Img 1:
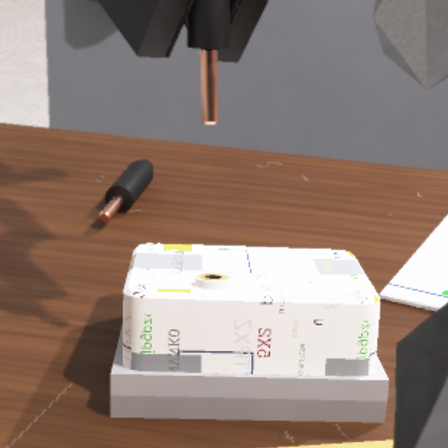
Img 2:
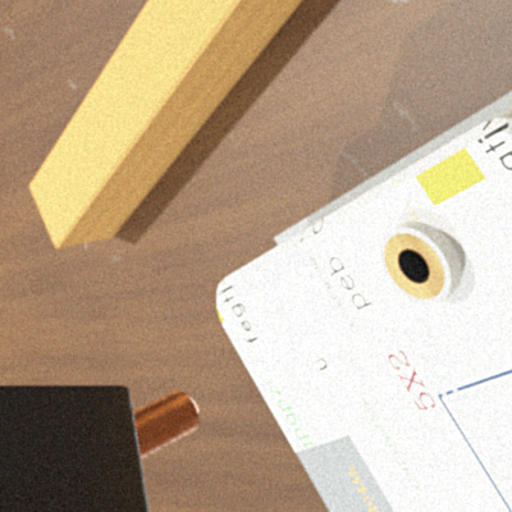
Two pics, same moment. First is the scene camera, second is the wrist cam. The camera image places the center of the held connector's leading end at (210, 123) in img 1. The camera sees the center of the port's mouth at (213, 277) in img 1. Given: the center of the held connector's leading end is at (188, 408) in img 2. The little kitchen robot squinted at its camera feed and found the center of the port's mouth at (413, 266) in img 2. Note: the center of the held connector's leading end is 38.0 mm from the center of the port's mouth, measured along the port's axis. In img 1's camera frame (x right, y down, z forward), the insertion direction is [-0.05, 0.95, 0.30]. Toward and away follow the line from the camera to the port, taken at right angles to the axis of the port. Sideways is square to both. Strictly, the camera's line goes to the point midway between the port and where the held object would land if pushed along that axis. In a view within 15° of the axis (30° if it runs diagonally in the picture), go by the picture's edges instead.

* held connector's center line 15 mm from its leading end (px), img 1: (209, 59)
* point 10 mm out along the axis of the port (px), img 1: (215, 238)
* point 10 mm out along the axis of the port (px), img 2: (357, 298)
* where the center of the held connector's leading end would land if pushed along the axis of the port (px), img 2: (430, 266)
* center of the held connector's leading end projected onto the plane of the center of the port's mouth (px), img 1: (205, 276)
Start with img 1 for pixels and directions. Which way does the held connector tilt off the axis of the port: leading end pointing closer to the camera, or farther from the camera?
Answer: farther
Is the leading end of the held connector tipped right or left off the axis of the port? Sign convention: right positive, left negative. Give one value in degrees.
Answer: 3
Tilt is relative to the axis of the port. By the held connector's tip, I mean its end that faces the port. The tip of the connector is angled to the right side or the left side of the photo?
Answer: It is angled to the right side.
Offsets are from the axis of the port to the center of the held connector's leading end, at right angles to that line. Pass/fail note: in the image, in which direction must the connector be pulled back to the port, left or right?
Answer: Right
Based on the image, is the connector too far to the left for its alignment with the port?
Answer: Yes
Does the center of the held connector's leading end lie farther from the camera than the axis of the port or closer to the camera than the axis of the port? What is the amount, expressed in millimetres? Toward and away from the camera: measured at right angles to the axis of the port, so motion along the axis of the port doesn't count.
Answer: 0.8 mm farther
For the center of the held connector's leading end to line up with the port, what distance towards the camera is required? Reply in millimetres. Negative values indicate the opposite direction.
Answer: 0.8
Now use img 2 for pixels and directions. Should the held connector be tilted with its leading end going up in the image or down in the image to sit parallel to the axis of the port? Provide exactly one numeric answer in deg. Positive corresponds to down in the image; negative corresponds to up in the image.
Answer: -2
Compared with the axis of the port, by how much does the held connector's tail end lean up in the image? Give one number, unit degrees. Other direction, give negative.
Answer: 2
